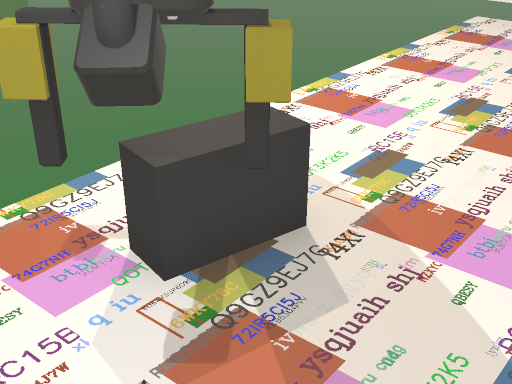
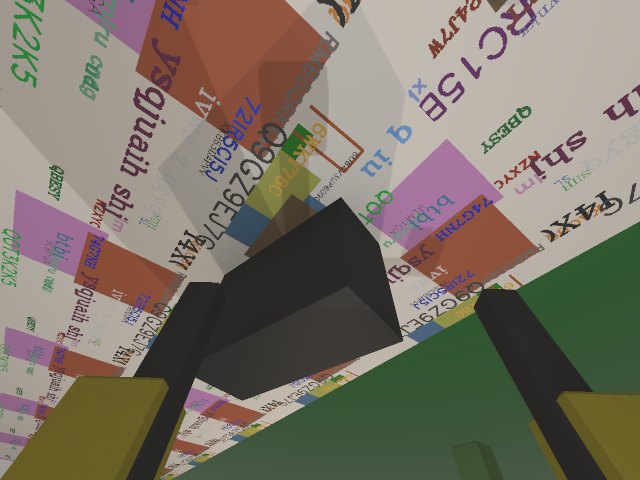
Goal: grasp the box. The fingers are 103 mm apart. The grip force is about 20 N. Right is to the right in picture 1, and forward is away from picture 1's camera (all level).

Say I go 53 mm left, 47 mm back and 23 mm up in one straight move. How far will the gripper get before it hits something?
All the way
